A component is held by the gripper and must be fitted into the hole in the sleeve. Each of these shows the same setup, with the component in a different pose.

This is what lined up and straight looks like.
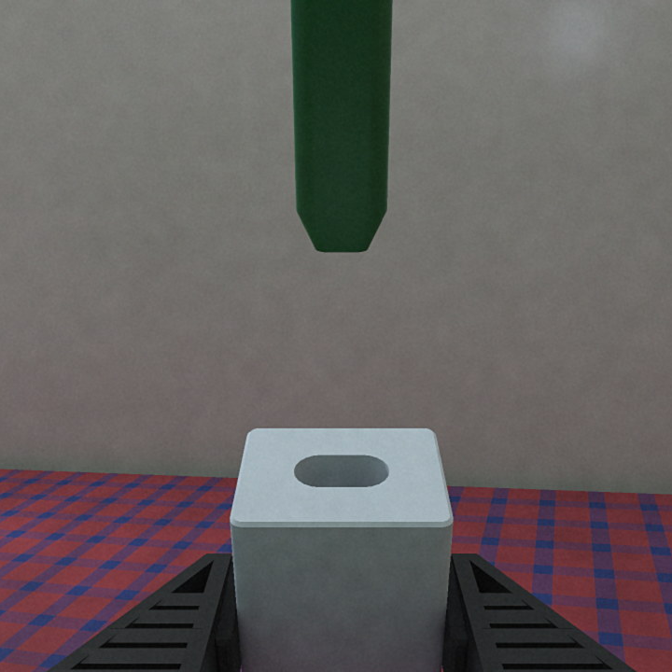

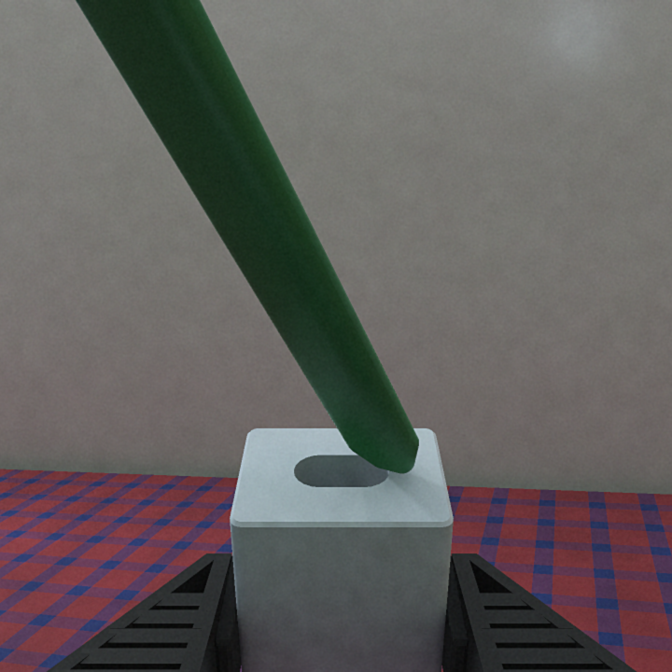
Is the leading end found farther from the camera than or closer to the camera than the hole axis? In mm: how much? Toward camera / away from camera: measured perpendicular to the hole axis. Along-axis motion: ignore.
1 mm farther
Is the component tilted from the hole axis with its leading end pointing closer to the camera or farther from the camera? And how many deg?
20.2 degrees farther
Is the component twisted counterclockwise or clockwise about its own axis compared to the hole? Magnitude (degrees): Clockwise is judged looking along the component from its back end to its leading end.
32.7 degrees clockwise

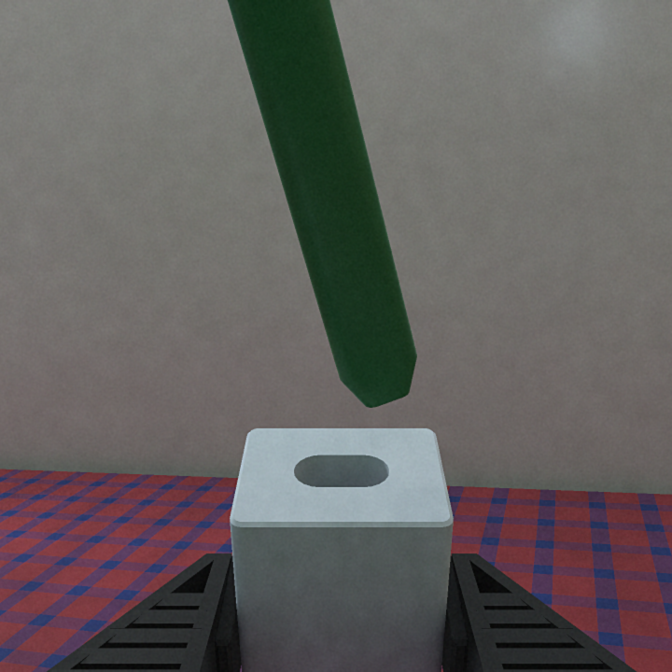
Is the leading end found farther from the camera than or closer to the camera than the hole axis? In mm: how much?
1 mm farther
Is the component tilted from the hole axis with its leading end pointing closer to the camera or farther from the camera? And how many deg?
0.2 degrees closer
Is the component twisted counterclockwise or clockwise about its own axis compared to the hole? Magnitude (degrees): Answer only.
14.3 degrees counterclockwise

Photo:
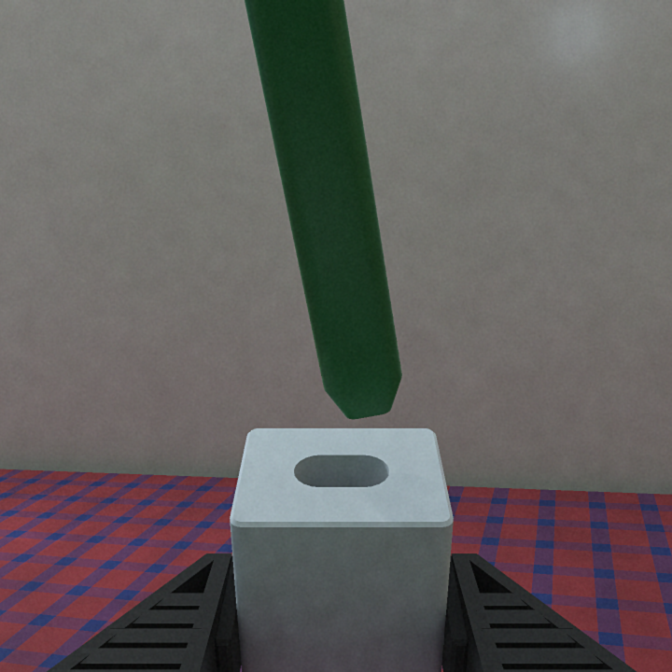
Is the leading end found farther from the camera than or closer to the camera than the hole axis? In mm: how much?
3 mm farther
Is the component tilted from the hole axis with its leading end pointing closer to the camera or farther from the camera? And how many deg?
0.6 degrees closer
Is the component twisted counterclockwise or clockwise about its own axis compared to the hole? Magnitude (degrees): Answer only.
3.3 degrees counterclockwise

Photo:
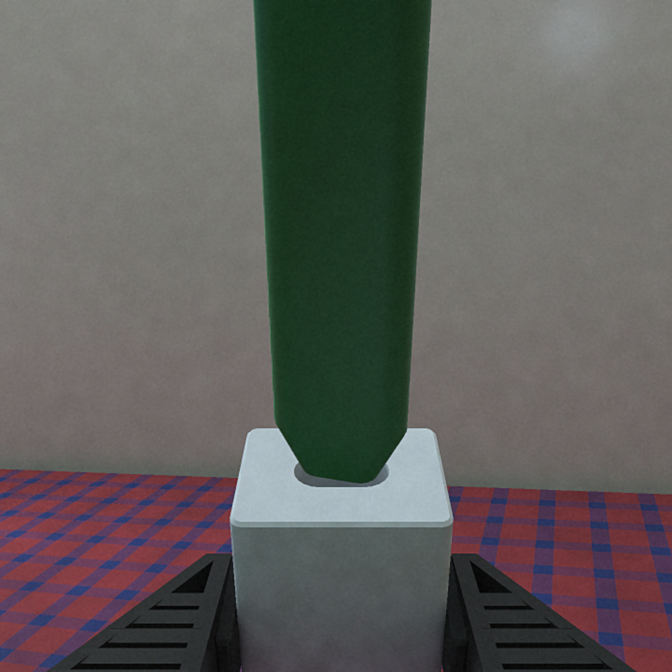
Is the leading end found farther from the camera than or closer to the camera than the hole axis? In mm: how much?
29 mm closer
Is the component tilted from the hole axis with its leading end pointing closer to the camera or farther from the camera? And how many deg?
4.7 degrees farther
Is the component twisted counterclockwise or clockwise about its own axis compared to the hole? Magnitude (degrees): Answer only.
13.4 degrees clockwise
